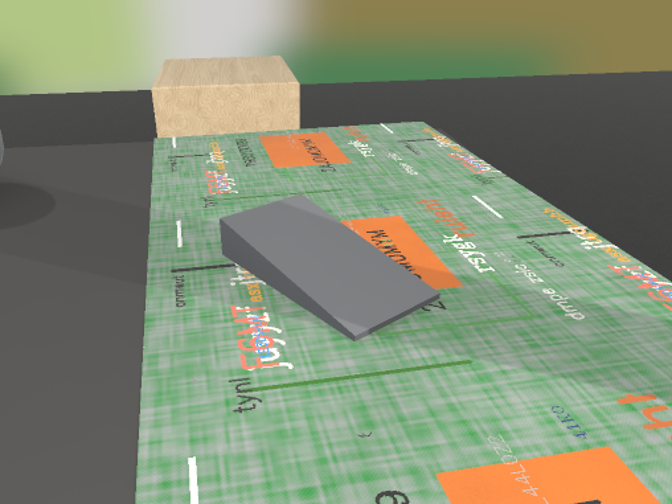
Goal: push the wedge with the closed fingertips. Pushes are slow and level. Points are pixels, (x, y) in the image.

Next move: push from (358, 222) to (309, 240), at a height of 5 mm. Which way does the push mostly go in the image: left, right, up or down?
left

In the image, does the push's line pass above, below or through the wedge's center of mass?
Above it

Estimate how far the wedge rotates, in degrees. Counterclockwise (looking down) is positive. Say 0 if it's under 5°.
20
